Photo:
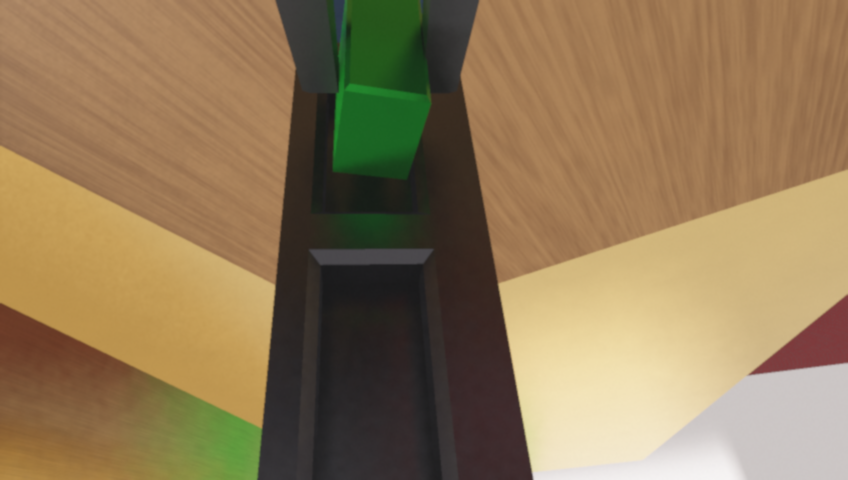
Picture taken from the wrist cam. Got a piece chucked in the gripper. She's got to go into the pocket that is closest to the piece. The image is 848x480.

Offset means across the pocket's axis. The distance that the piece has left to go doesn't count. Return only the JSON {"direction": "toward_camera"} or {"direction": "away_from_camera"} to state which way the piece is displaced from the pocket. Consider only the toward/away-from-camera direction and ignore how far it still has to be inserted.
{"direction": "away_from_camera"}
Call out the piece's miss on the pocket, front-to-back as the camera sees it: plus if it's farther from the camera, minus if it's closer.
+3.7 mm
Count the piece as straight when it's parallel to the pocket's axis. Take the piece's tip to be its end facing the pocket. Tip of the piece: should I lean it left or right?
Right.
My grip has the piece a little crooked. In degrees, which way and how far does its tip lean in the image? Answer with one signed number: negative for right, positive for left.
7°
